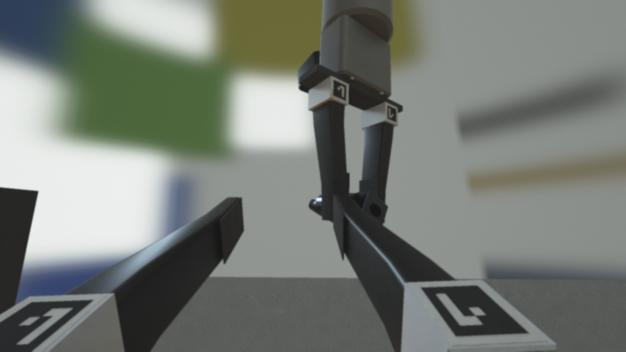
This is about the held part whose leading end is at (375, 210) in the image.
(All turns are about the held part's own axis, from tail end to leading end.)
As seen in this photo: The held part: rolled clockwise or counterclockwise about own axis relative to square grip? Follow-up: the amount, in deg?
clockwise, 25°
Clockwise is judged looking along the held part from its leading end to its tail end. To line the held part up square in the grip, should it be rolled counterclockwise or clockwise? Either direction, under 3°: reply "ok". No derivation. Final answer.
counterclockwise
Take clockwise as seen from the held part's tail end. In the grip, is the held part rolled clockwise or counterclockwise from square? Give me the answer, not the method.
counterclockwise
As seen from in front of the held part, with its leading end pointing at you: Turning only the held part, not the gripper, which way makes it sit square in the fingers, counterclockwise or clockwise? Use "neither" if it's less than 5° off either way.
counterclockwise
